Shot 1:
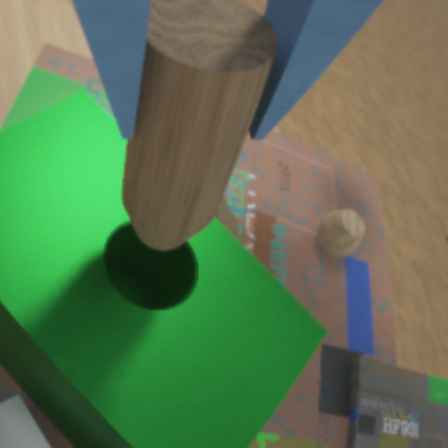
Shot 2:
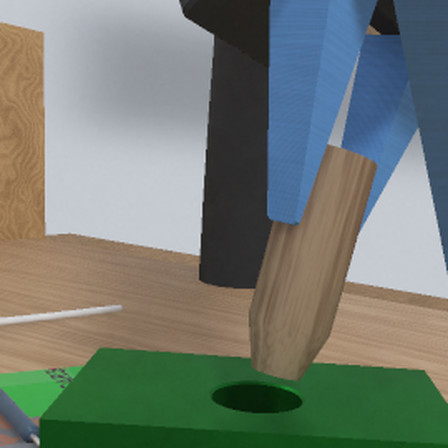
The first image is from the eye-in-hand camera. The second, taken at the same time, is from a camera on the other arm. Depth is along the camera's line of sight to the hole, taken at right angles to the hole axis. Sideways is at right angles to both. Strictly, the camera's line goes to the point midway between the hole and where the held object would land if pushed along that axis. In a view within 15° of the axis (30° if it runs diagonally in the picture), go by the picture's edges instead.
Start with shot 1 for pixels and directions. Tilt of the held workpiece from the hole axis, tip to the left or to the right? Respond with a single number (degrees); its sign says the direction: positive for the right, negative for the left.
12
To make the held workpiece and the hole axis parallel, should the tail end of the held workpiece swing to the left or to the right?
right
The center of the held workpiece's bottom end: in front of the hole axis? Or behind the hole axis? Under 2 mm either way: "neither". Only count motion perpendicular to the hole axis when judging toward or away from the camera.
behind
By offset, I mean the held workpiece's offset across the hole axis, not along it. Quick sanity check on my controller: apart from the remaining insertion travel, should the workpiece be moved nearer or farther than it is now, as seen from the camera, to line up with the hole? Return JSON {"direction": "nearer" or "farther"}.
{"direction": "nearer"}
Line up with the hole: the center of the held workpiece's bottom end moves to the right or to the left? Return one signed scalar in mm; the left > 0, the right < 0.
-4.8
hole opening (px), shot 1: (152, 262)
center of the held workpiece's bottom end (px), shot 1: (162, 226)
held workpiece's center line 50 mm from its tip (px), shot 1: (191, 108)
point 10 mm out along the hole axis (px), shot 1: (164, 248)
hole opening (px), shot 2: (257, 396)
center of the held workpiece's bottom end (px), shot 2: (276, 373)
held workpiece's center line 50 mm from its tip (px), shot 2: (317, 222)
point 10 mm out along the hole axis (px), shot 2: (259, 367)
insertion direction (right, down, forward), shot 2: [-0.09, 0.96, 0.26]
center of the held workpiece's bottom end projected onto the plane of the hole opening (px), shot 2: (273, 402)
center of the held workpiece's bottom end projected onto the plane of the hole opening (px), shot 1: (150, 241)
